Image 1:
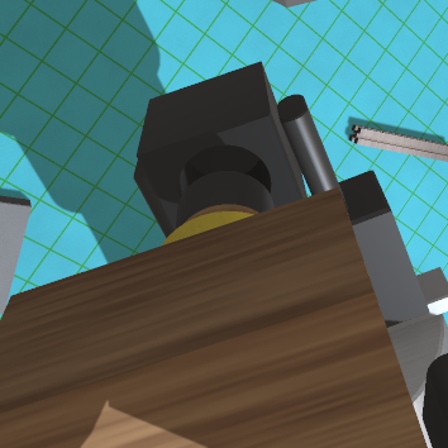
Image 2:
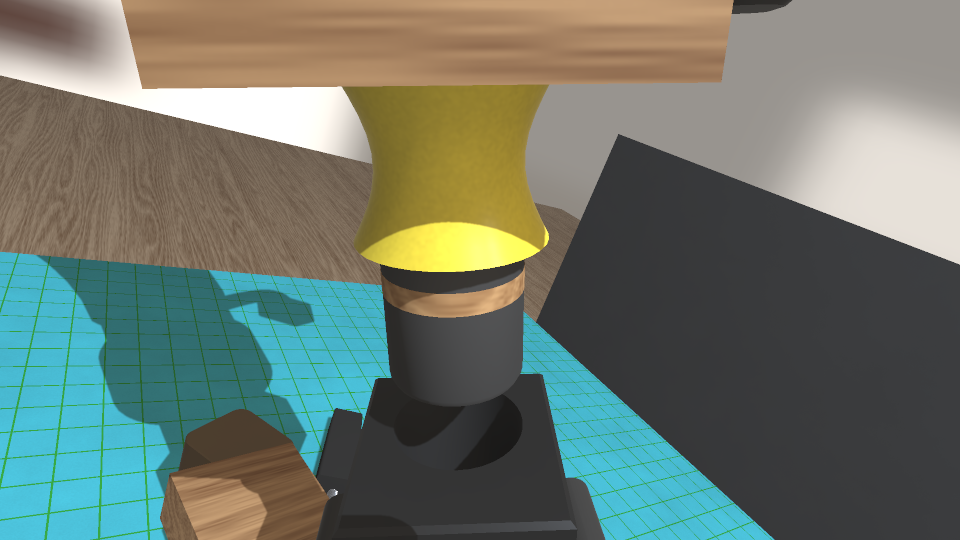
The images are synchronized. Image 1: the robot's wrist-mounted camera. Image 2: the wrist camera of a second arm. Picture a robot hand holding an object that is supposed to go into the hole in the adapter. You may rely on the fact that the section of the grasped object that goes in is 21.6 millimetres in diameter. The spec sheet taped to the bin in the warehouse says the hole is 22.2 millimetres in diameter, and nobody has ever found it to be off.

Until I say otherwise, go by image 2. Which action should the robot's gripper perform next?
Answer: It's lined up and straight, so guide it straight in.
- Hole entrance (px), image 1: [225, 186]
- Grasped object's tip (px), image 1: [226, 211]
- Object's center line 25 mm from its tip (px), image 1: [227, 281]
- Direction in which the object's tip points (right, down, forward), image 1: [-0.09, -0.38, 0.92]
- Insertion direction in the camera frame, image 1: [-0.09, -0.39, 0.92]
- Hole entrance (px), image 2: [458, 422]
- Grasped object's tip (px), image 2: [456, 367]
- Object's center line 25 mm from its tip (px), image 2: [451, 222]
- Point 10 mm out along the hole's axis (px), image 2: [456, 373]
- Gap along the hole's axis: 11 mm
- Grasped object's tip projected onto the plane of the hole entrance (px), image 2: [458, 422]
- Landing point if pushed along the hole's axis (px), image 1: [225, 185]
